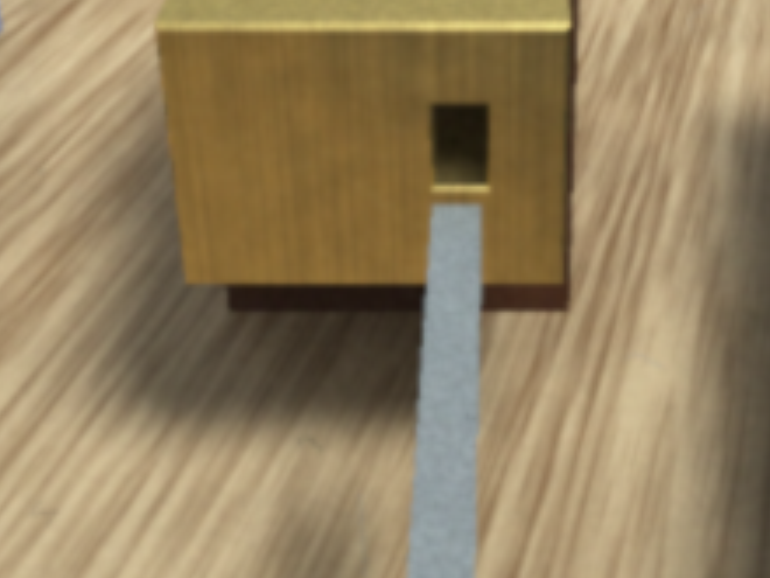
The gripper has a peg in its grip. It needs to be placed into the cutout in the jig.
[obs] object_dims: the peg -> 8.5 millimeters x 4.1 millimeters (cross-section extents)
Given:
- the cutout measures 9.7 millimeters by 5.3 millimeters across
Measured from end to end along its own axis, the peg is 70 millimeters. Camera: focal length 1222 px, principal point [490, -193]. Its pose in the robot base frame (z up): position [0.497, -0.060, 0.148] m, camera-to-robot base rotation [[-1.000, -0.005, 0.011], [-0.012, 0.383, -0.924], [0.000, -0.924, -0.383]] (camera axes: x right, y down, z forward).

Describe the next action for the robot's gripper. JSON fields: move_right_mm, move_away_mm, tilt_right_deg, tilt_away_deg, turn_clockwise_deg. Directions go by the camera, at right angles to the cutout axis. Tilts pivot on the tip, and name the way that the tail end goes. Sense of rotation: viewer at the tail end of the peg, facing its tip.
{"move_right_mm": 0.0, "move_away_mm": -0.3, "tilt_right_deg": 0, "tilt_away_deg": 0, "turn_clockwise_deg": 0}

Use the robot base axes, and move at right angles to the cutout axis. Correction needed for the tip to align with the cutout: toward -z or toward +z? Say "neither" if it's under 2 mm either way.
neither

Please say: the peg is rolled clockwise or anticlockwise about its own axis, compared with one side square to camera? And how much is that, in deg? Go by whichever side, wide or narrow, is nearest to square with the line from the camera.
anticlockwise, 2°

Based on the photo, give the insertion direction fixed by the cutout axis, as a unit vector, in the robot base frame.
[0.01, -1.00, 0.00]

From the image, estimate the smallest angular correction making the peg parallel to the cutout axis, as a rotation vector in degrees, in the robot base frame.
[0, 0, 0]

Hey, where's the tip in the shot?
[456, 243]

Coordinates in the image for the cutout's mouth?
[460, 147]

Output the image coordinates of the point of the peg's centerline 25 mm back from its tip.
[446, 510]

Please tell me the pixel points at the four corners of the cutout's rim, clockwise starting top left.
[431, 105], [487, 105], [487, 188], [433, 188]

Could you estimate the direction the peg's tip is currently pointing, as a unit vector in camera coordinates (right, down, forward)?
[0.00, -0.39, 0.92]

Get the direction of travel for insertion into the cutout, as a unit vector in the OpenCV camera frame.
[0.00, -0.38, 0.92]

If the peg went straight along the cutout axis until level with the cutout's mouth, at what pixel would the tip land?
[460, 150]

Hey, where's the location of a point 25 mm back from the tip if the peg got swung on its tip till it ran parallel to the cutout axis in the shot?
[447, 509]

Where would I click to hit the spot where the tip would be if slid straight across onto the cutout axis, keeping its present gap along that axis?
[456, 240]
